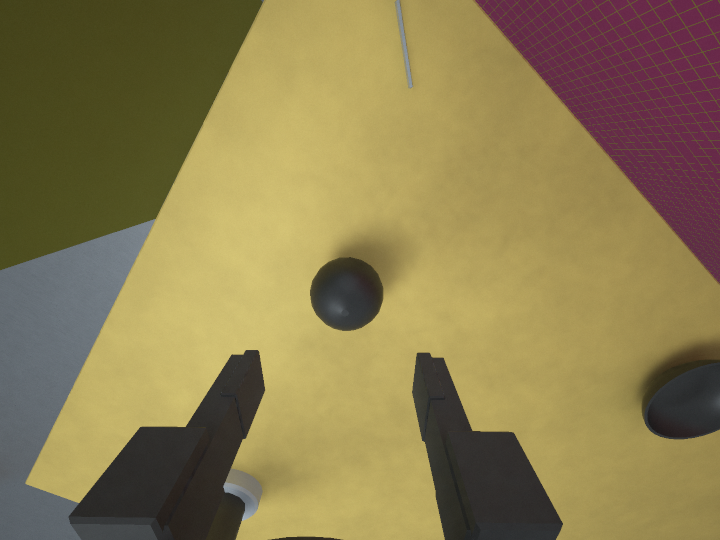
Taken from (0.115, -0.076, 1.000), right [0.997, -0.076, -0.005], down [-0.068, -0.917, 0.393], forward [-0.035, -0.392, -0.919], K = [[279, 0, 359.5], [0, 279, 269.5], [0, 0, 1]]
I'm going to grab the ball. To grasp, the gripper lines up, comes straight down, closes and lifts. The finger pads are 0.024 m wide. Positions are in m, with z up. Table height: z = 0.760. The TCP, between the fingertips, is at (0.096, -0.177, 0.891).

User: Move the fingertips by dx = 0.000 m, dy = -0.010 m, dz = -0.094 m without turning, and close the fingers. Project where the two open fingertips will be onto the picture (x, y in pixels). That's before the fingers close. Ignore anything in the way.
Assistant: (301, 297) and (393, 298)

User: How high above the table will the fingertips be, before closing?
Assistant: 0.038 m

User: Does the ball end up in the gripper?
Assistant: Yes

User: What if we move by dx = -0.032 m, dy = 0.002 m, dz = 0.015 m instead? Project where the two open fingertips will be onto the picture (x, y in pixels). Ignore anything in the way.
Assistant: (181, 394) and (348, 396)

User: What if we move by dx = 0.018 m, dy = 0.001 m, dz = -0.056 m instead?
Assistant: (315, 308) and (426, 310)

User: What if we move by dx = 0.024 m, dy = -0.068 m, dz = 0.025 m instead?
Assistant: (321, 506) and (469, 508)

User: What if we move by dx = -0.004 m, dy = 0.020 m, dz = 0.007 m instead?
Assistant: (239, 348) and (407, 351)

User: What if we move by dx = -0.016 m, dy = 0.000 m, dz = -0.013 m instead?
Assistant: (241, 355) and (380, 357)

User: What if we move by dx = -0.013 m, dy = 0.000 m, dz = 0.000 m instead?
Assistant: (237, 372) and (388, 374)

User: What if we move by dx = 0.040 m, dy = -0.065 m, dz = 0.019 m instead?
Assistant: (352, 489) and (497, 492)

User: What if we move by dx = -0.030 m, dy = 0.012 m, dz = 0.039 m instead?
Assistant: (138, 427) and (348, 430)
